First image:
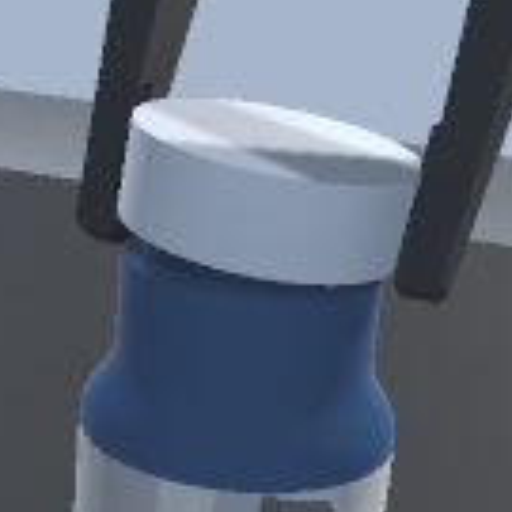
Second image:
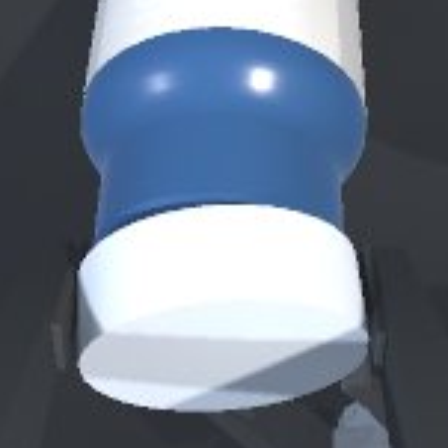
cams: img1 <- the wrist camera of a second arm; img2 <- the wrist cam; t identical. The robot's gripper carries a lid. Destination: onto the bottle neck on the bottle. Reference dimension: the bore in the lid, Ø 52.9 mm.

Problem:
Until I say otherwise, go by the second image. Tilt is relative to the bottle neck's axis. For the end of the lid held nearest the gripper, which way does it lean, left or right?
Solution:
right

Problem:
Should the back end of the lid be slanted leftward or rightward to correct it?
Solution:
It should be slanted leftward.

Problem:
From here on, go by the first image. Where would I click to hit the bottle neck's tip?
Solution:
(252, 254)

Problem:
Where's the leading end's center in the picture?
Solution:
(258, 232)

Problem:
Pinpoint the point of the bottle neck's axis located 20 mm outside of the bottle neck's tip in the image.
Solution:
(262, 151)

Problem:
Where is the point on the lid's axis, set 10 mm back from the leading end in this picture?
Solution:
(269, 182)

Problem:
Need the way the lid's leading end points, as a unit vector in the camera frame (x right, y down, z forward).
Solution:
[-0.16, 0.89, 0.43]

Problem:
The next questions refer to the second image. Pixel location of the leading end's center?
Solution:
(217, 276)

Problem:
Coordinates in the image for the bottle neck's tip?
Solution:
(218, 264)

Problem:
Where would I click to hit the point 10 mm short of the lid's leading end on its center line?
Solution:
(221, 322)

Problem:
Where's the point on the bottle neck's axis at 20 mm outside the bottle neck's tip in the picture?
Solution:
(215, 355)

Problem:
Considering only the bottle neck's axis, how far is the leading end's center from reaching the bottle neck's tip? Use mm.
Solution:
4.0 mm

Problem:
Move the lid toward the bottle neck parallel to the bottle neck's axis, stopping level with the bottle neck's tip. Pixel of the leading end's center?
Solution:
(218, 259)

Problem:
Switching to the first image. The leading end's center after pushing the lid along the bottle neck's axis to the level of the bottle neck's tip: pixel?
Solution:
(256, 252)

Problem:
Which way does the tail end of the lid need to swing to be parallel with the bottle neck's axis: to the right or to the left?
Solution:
left

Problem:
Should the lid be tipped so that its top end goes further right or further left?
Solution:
left
